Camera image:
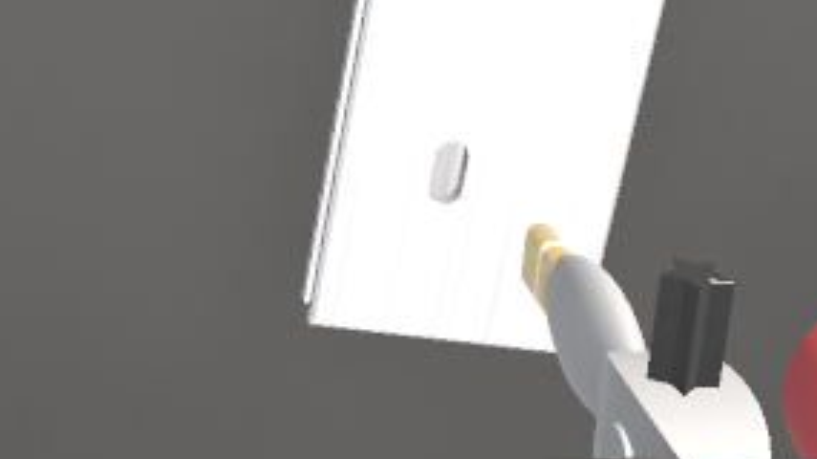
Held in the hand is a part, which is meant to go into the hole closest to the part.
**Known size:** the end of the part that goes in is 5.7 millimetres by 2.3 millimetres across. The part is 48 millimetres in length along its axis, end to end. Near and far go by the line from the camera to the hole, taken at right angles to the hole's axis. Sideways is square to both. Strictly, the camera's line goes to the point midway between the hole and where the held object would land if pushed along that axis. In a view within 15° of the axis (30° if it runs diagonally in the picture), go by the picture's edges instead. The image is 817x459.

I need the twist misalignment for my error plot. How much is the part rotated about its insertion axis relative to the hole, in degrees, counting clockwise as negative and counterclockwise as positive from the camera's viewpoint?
6°
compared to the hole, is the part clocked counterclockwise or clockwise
counterclockwise
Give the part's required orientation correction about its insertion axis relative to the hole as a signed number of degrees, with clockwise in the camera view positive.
6°
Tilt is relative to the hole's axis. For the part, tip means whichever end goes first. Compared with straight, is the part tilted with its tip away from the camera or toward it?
It's tilted with its tip toward the camera.
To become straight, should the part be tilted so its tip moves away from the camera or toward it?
It should be tilted so its tip moves away from the camera.
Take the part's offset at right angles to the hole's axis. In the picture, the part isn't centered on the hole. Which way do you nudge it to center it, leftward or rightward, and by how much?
Leftward, 4.2 mm
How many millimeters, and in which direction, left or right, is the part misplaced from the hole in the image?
4.2 mm, right
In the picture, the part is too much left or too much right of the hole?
Too much right
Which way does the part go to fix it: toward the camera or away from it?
Away from the camera, 3.1 mm.
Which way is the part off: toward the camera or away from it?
Toward the camera, 3.1 mm.
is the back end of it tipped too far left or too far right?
right
